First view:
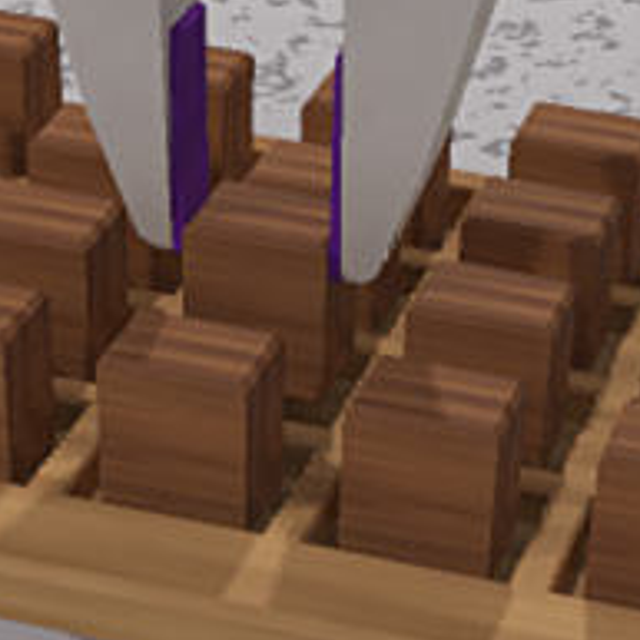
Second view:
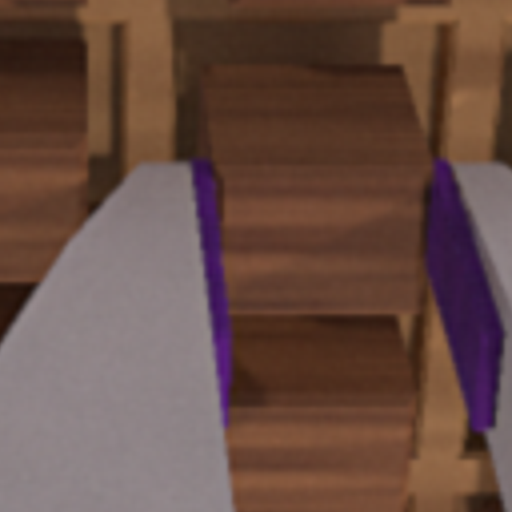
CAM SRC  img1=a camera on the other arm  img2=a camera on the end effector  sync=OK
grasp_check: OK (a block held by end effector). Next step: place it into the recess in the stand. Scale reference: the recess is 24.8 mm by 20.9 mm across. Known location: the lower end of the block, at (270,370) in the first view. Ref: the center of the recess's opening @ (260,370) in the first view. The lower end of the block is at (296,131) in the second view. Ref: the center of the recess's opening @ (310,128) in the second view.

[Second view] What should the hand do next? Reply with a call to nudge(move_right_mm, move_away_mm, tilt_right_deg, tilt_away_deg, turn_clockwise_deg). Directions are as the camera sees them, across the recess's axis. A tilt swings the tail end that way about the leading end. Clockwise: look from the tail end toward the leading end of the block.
nudge(1.3, 0.1, 0, 0, 0)

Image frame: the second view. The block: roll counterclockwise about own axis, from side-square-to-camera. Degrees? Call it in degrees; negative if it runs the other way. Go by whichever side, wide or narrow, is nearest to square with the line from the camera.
-13
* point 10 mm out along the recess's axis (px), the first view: (261,299)
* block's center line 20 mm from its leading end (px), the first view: (271,225)
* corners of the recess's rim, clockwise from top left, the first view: (196,317), (375,350), (328,426), (141,390)
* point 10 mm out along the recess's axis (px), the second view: (320,178)
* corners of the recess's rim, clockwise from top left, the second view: (178,24), (453,24), (434,227), (173,227)
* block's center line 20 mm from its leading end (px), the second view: (318,236)
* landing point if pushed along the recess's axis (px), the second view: (296,130)
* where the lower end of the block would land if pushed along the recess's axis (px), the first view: (270,371)

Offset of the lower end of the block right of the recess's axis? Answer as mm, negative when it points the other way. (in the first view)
1

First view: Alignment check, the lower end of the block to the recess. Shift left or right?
left
